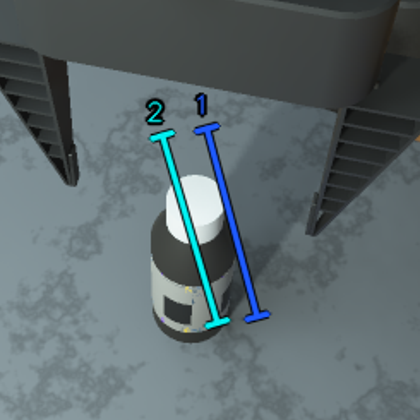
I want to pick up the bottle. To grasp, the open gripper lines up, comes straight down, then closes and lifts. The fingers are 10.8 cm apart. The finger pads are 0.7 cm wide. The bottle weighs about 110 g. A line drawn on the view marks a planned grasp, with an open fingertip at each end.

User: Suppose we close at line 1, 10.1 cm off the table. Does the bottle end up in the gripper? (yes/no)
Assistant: no
